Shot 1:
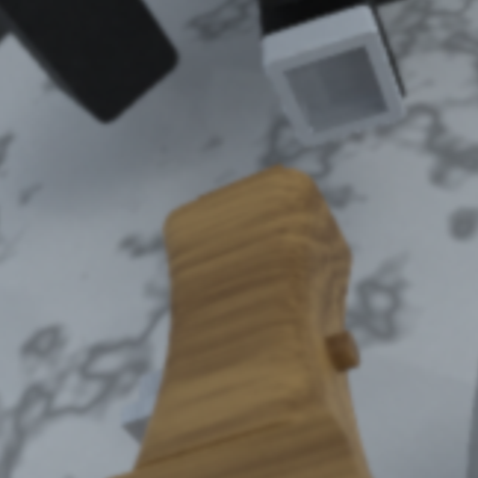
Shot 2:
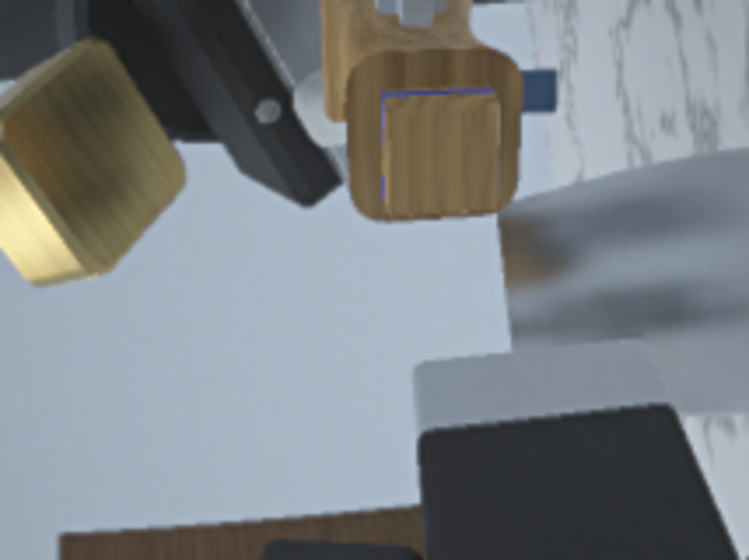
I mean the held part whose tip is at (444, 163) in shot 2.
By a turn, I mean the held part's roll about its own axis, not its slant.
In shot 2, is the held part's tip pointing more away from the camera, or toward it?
toward
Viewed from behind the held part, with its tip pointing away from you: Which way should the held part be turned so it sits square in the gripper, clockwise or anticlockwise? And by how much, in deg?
26 degrees clockwise
